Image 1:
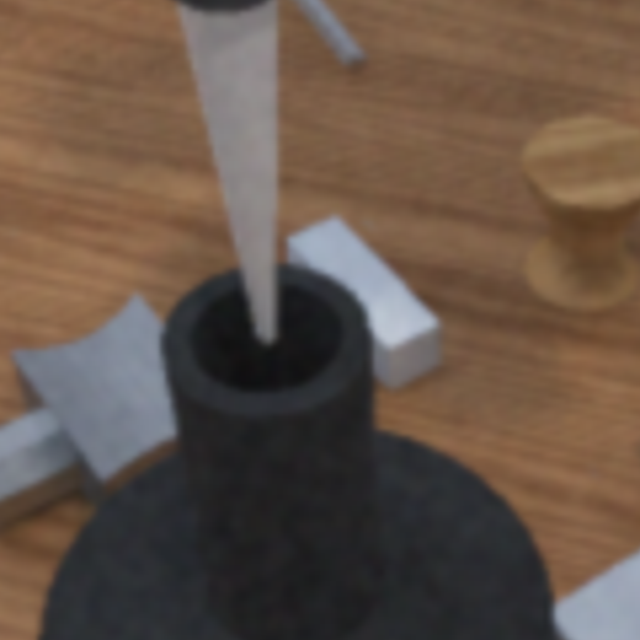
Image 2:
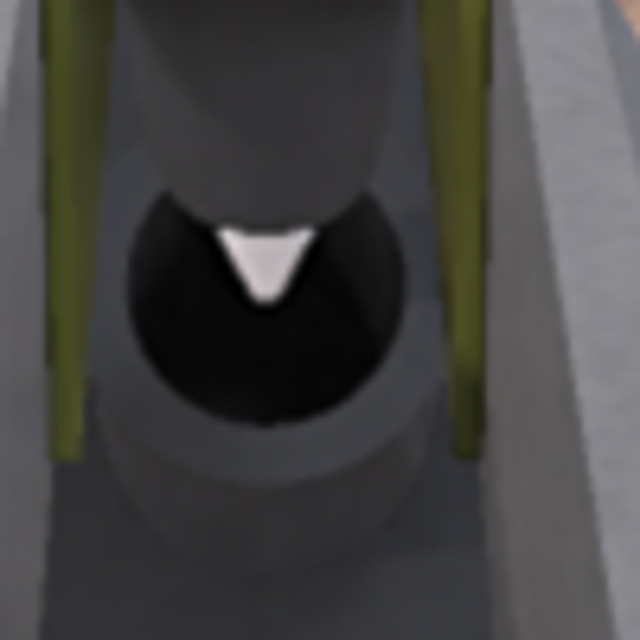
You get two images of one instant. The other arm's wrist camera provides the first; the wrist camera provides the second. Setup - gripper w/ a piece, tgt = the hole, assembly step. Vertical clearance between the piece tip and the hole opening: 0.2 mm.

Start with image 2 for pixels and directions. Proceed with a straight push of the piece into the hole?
Yes. It's lined up and straight, so slide it straight in.
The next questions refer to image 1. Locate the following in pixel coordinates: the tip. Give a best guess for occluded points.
(266, 335)
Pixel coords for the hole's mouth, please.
(266, 336)
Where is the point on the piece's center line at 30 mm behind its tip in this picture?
(239, 104)
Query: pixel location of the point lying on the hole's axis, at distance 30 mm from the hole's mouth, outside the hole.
(240, 105)
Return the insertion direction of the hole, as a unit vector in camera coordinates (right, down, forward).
[0.00, 0.64, 0.77]
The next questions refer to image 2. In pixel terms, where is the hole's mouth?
(266, 284)
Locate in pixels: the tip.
(266, 283)
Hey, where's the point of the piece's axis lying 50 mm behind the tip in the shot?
(265, 83)
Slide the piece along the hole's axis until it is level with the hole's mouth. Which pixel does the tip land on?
(266, 284)
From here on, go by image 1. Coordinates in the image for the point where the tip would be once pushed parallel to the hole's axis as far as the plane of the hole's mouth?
(266, 336)
